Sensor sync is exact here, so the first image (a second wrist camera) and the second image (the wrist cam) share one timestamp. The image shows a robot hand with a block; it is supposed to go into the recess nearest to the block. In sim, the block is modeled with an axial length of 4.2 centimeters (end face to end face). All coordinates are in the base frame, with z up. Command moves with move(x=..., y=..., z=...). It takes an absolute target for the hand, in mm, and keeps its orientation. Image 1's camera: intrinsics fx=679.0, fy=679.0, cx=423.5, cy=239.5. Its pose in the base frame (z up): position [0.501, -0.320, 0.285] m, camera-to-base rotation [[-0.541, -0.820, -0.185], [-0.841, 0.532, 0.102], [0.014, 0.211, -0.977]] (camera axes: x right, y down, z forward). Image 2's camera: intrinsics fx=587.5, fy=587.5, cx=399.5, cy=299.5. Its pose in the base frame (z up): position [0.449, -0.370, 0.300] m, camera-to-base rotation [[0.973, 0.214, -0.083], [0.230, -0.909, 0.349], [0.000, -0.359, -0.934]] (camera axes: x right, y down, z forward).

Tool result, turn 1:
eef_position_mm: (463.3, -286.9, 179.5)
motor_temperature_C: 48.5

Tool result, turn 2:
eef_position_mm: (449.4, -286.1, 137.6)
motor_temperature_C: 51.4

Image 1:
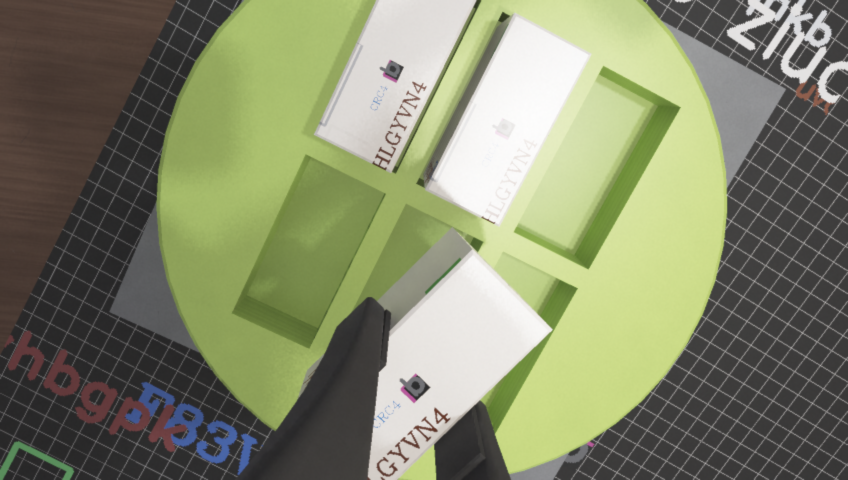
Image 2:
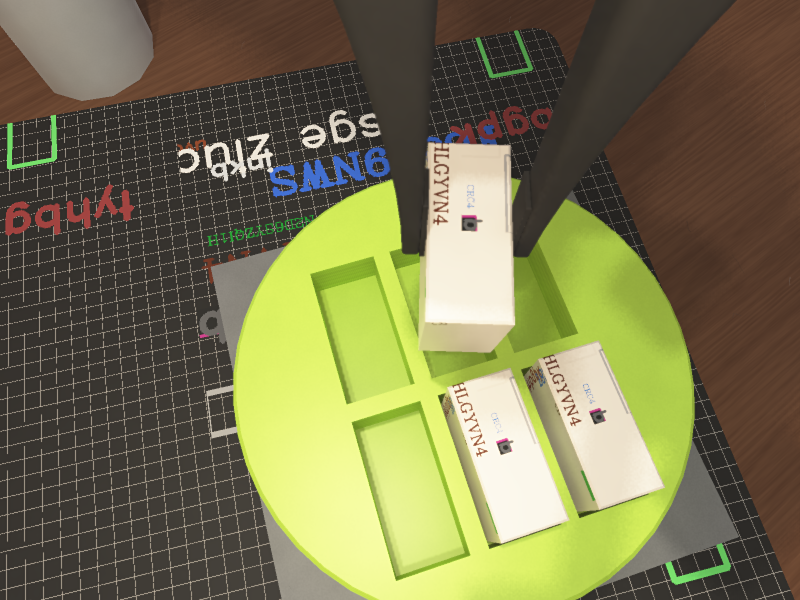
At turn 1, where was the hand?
(463.3, -286.9, 179.5)

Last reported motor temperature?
51.4 C

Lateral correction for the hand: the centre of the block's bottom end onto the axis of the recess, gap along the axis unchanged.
move(x=446.6, y=-281.6, z=137.6)
